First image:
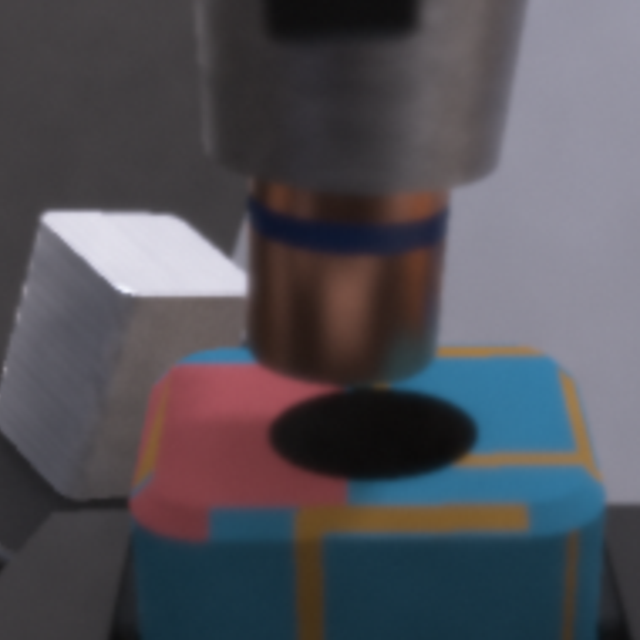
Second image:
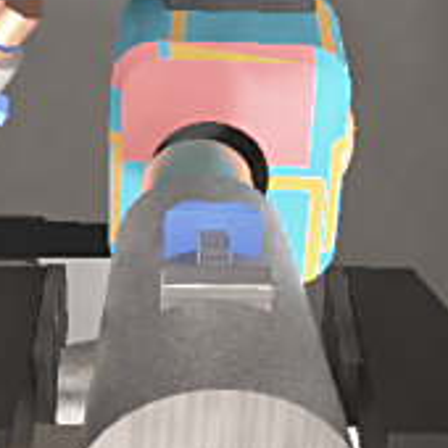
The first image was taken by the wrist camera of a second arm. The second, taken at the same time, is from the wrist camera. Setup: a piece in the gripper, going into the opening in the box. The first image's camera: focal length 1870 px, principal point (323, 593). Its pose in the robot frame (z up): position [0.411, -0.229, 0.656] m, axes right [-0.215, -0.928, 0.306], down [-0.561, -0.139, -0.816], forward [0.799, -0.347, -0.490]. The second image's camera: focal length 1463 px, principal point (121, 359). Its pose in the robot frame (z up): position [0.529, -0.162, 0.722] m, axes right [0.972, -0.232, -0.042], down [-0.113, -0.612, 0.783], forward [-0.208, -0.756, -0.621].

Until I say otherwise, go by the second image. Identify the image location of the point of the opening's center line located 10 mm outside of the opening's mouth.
(208, 220)

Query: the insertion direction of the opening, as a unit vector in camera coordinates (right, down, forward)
[0.05, -0.54, 0.84]

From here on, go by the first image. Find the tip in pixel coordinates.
(340, 351)

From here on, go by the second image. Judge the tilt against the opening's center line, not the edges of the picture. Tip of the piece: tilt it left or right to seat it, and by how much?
Right by 2°

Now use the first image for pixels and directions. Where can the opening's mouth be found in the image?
(372, 432)

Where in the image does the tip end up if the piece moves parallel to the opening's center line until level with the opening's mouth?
(342, 442)

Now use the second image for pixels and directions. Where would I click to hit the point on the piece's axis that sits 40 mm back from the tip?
(212, 433)

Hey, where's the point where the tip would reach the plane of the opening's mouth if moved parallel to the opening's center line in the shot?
(197, 161)

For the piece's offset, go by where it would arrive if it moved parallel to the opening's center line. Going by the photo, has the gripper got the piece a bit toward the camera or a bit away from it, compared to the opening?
A bit toward the camera, 1.9 mm.

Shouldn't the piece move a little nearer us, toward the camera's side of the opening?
No

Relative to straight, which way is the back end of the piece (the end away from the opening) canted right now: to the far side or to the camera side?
Far side

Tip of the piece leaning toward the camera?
Yes

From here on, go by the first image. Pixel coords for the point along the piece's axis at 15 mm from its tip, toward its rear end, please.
(355, 97)

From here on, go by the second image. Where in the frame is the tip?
(196, 185)

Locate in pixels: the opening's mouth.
(208, 177)

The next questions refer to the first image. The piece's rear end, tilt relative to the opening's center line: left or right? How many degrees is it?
right, 4 degrees

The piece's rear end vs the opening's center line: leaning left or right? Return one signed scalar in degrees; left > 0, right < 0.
-4

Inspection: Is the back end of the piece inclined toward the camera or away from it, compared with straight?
The back end is inclined 2° away from the camera.

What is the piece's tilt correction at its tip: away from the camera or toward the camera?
The tip needs 2° away from the camera.
